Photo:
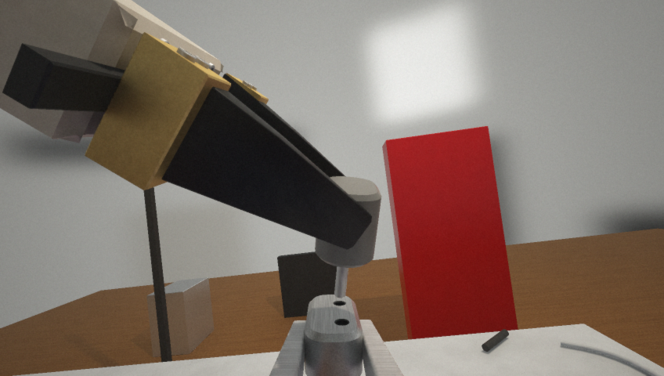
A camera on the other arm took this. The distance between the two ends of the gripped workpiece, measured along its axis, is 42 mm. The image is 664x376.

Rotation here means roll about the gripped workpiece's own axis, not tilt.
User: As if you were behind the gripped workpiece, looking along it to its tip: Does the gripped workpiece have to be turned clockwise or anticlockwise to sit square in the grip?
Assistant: anticlockwise
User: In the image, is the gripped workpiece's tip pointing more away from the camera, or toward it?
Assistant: away
